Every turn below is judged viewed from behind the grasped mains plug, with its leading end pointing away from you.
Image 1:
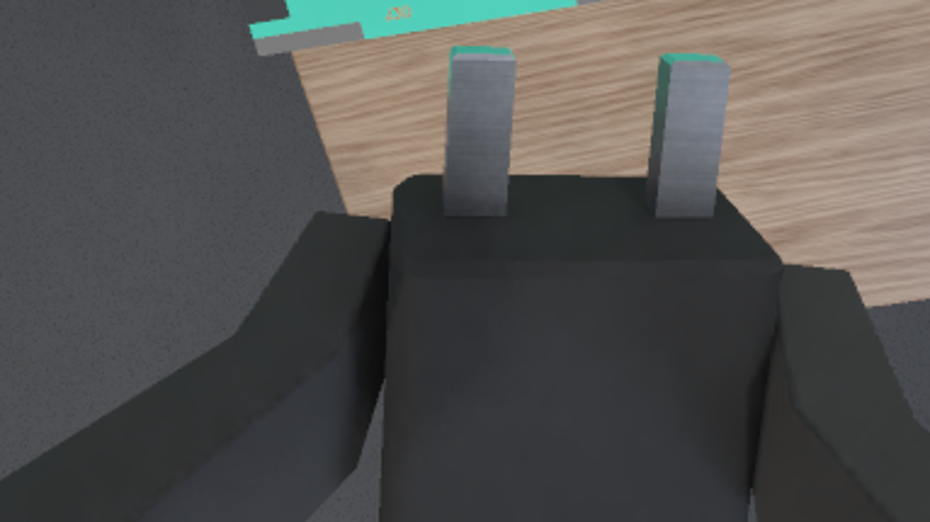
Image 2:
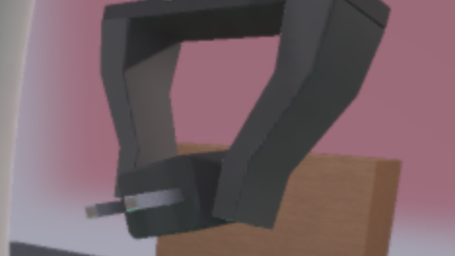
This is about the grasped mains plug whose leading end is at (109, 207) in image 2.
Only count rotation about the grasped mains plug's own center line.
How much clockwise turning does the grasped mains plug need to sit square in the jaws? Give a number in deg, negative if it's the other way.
-14
